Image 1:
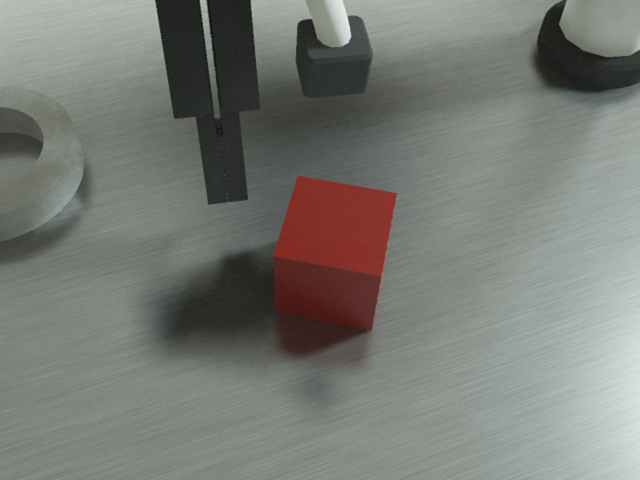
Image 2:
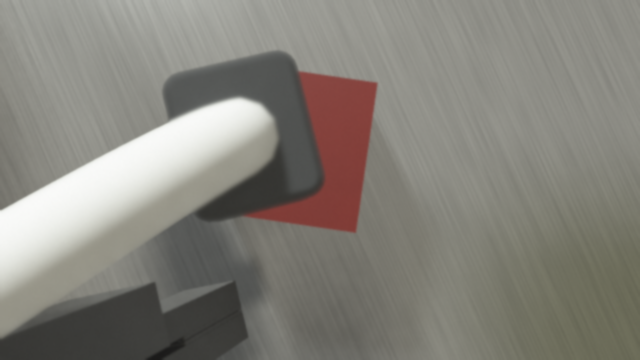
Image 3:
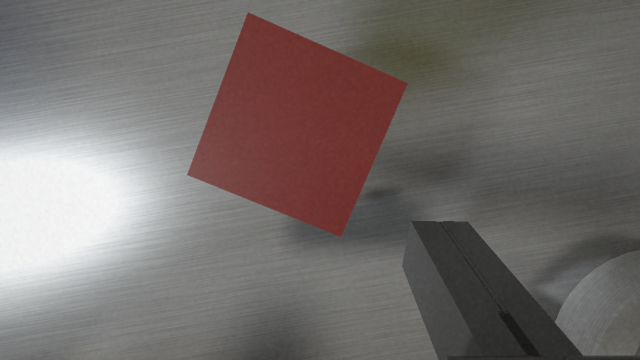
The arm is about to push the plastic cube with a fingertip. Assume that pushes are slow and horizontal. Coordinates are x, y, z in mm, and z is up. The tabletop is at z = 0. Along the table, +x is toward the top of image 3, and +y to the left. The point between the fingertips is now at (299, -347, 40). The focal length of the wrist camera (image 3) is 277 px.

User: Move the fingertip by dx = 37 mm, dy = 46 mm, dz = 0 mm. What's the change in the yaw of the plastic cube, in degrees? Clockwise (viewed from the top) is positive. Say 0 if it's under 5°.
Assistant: 0

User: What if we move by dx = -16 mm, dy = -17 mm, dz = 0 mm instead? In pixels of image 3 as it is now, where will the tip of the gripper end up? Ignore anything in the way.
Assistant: (471, 280)

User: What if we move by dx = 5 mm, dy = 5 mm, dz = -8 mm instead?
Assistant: (415, 228)

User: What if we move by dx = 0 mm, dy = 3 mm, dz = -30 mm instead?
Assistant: (403, 225)
